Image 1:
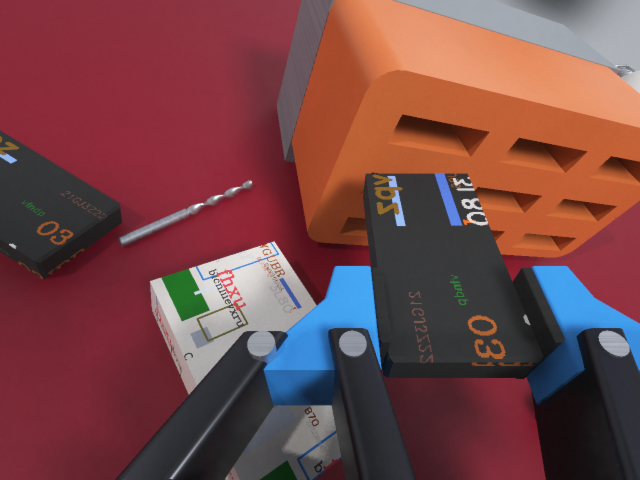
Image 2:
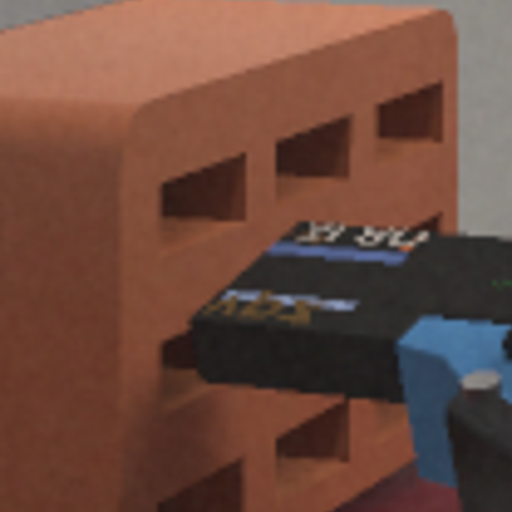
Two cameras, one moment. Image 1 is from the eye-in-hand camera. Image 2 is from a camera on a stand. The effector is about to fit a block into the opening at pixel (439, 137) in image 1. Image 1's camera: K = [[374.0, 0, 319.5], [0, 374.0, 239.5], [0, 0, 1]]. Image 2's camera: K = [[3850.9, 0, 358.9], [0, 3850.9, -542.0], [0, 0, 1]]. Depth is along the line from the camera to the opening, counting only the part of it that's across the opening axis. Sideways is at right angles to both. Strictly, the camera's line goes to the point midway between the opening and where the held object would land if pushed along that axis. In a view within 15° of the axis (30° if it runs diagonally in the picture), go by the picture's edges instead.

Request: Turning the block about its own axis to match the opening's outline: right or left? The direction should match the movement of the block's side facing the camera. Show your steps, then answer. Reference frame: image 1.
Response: Across its tip, its midline runs from (366,183) to (459,183)
Matched to the opening, that would run from (370,172) to (453,193)
So it's rolled about 17° left
Final answer: Right
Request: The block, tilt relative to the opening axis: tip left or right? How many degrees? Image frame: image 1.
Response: 6° right
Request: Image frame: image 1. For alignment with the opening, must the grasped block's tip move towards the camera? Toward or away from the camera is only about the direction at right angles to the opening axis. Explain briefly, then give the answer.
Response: Image 1: tip at (413,183), opening at (439,137)
Image 2: tip at (246,299), opening at (204,203)
Let g be the gap along the axis, d the offset away from image 1's camera, and s the offset to the right in image 1
s ≈ -11.8 mm
In image 1 it looks 7.5 mm out along the axis: 0.71 g + 0.71 d + 0.05 s = 7.5
In image 2 it looks 6.3 mm out along the axis: 0.92 g + 0.33 d + 0.2 s = 6.3
Solving: g = 8.3 mm, d = 3.1 mm
Final answer: Yes
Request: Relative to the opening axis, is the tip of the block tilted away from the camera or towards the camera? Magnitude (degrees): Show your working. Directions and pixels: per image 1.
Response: If it were straight, the block would be seen about 49° from end-on
It's seen about 42° from end-on
Its tail end leans 49 - 42 = 7° towards the camera, so its tip points away from the camera
Final answer: 7° away
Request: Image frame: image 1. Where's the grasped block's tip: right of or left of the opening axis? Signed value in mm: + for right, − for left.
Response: -11.8
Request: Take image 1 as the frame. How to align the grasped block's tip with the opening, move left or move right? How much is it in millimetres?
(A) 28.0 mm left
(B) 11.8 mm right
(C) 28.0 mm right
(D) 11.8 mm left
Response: B
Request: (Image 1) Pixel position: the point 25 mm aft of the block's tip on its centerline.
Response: (430,250)
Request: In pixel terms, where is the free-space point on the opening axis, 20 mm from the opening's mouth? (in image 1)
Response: (466,186)
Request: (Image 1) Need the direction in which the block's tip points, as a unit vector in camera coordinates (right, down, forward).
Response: [0.00, -0.75, 0.66]
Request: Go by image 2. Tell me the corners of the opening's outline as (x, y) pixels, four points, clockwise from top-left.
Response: (160,183), (246,152), (245,222), (160,257)
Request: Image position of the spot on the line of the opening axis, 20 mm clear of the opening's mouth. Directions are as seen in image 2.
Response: (347,213)
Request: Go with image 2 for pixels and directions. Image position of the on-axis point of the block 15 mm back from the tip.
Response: (346,308)
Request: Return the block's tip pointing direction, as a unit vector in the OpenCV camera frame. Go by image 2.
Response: [-0.86, 0.03, 0.50]
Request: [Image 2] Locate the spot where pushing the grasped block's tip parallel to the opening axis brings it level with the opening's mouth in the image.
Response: (187,295)
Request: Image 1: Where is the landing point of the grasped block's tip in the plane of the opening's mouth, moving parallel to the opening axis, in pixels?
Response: (404,164)
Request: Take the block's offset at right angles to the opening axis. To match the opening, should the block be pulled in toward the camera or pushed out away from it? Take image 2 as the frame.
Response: Pushed out
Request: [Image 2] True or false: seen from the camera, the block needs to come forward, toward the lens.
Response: False
